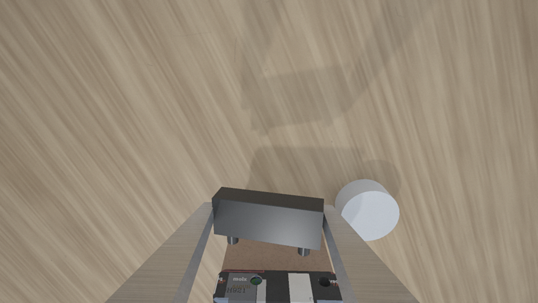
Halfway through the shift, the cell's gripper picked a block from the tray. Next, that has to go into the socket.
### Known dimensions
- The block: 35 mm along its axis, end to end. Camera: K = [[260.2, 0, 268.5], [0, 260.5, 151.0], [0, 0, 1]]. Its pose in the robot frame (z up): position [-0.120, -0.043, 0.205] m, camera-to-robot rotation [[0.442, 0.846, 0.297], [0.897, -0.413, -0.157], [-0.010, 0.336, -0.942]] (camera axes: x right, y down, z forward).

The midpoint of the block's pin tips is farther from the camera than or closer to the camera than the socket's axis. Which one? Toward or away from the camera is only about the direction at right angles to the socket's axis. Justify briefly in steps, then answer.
Leading end at [267, 247], socket at [290, 280]
Gap along the axis ≈ 27.8 mm
Pushed straight in, it lands at [266, 280]
Its miss has a component of 1.5 px closer to the camera
Scale that way ≈ 1.19 px/mm
Offset = 1.5 / 1.19 = 1.3 mm
Answer: closer
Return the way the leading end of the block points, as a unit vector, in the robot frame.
[0.89, -0.45, 0.00]
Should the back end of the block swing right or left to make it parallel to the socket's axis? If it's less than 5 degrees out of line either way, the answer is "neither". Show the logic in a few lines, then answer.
Leading end at [267, 247]
30 mm back along its center line: [267, 205]
If it were straight, that would be at [268, 206]
The difference has a component of 0.4 px left
At about 1.67 px/mm, that's 0.4 / 1.67 = 0.2 mm
Its back end leans asin(0.2 / 30) = 0° that way
Answer: neither
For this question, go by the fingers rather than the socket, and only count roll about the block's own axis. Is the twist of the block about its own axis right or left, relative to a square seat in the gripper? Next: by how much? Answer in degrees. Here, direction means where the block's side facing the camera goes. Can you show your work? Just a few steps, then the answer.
Across its leading end, its midline runs from [227, 240] to [309, 253]
Square in the fingers, that would run from [225, 246] to [309, 247]
So it's rolled about 12° left
Answer: 12 degrees left
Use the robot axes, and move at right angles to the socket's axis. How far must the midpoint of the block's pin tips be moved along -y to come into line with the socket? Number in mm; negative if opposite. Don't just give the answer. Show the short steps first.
Move right ≈ 16.0 mm, along [0.46, 0.89, 0.06]
Move farther from the camera ≈ 1.3 mm, along [0.03, 0.05, -1.00]
y: 16.0 × 0.89 + 1.3 × 0.05 = 14.3 mm
Answer: -14.3
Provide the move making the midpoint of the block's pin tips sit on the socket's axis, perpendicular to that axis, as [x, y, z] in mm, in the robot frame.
[7.4, 14.3, -0.3]
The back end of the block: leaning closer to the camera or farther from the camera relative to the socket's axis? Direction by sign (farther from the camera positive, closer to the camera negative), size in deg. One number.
0
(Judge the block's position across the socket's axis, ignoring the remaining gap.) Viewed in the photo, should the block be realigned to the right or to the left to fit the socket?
Right
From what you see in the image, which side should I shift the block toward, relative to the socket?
The right
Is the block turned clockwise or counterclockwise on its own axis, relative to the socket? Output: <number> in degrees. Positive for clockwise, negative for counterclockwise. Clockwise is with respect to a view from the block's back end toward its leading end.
+12
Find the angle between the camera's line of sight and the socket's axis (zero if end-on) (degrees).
44
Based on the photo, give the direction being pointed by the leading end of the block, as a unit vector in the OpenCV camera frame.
[-0.01, 0.94, 0.33]
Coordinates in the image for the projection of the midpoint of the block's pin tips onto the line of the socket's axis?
[292, 247]
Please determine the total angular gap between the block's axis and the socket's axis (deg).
0
